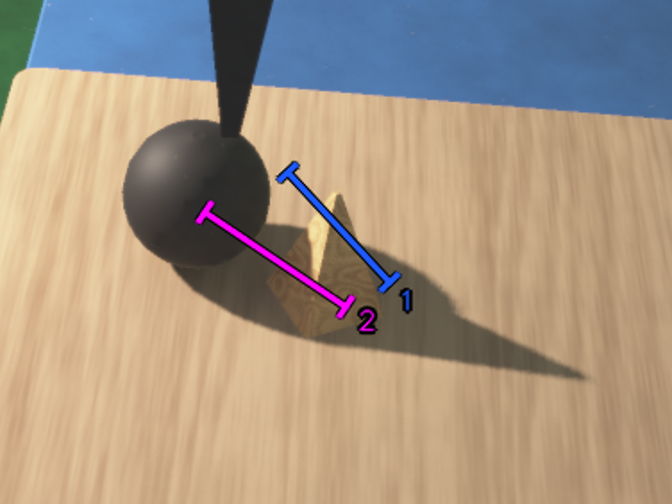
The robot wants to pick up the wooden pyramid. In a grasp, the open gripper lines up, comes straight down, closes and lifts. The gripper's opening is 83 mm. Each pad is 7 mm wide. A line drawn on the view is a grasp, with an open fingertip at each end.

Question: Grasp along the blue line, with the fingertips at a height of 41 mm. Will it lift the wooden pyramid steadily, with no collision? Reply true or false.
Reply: true
